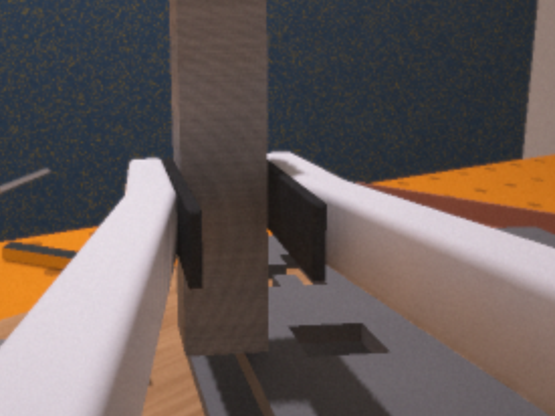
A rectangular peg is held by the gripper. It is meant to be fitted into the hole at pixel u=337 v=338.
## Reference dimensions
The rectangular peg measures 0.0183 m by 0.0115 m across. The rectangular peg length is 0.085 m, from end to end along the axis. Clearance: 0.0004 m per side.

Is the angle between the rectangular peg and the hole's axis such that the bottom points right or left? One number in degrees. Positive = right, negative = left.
2.2
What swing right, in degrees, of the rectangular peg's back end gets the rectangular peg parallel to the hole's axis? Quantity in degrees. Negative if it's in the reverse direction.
2.2
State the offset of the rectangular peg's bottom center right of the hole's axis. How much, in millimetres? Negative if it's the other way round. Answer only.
-25.7
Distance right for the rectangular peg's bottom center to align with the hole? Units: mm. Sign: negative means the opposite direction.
25.7
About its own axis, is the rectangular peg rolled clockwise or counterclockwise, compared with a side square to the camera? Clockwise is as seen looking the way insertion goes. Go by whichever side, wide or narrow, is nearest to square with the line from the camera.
Counterclockwise
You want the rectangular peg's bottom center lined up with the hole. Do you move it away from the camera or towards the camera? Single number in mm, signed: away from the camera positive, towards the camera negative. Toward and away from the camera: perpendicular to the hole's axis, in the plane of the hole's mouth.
11.1
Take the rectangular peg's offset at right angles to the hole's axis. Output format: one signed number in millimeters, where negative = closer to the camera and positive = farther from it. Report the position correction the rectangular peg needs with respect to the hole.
11.1
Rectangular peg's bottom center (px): [221, 338]
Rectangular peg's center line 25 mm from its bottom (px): [219, 233]
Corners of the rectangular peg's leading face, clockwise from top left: [178, 327], [253, 322], [268, 351], [185, 356]
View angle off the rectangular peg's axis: 58.3°
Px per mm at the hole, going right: 4.6
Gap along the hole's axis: 1.9 mm
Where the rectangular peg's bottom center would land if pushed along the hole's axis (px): [221, 346]
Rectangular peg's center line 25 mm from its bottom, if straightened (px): [224, 233]
